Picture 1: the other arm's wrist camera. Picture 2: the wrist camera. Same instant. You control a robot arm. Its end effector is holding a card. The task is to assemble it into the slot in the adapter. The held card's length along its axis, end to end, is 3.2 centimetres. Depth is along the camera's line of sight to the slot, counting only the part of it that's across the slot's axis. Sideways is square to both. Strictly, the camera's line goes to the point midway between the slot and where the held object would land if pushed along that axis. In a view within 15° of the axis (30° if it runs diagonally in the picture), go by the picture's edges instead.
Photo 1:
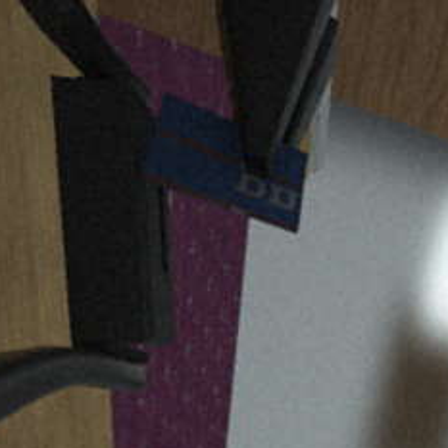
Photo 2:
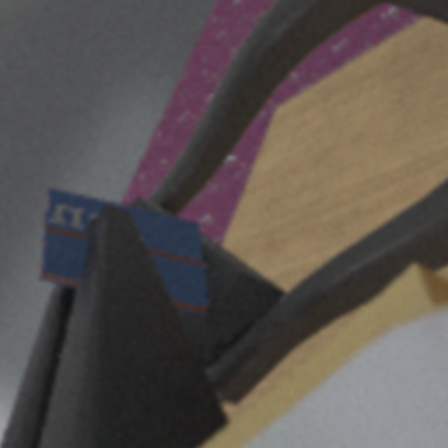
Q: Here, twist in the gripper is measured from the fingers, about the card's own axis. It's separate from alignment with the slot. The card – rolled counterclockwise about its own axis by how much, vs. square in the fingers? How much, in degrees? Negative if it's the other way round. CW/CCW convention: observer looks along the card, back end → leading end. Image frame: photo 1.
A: 0
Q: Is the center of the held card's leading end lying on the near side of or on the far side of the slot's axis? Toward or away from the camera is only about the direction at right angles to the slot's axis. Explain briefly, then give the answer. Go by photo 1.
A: Photo 1: leading end at (153, 133), slot at (161, 214)
Photo 2: leading end at (202, 266), slot at (157, 280)
Let g be the gap along the axis, d the offset away from photo 1's camera, and s the offset downward in photo 1
s ≈ -16.4 mm
In photo 1 it looks 0.2 mm out along the axis: 0.97 g + 0.25 d + 0.01 s = 0.2
In photo 2 it looks -6.1 mm across the axis (down is positive): 0.99 d + 0.12 s = -6.1
Solving: g = 1.5 mm, d = -4.2 mm
Answer: near side
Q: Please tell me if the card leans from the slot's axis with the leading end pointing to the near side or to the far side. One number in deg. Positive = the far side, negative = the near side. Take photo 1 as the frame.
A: -11
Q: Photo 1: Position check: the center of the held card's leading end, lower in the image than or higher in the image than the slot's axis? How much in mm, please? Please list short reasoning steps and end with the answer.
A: Leading end at (153, 133), slot at (161, 214)
Gap along the axis ≈ 1.5 mm
Pushed straight in, it lands at (146, 133)
Its miss has a component of 81.8 px toward the top of the picture
Scale that way ≈ 4.99 px/mm
Offset = 81.8 / 4.99 = 16.4 mm
Answer: higher, 16.4 mm
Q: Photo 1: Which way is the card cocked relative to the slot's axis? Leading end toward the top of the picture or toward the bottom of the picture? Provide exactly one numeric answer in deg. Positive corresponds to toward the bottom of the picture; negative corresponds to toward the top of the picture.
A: -16
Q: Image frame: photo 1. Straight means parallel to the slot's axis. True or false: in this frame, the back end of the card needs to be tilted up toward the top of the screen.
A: True
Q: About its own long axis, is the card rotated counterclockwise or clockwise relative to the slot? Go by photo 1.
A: clockwise
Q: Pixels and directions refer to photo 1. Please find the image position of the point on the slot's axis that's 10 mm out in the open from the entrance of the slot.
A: (208, 218)
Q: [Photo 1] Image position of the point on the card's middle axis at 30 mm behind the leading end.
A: (294, 189)
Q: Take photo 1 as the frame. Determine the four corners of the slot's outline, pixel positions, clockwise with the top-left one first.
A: (156, 152), (161, 159), (167, 273), (162, 270)
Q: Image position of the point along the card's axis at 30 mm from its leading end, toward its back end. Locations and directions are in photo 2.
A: (54, 233)
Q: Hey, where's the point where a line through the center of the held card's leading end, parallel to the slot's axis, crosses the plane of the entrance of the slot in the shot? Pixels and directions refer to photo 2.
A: (208, 269)
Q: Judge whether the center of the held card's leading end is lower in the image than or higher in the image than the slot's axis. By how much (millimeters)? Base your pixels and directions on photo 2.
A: higher, 6.4 mm
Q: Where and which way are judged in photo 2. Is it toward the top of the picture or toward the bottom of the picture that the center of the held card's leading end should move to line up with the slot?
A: down
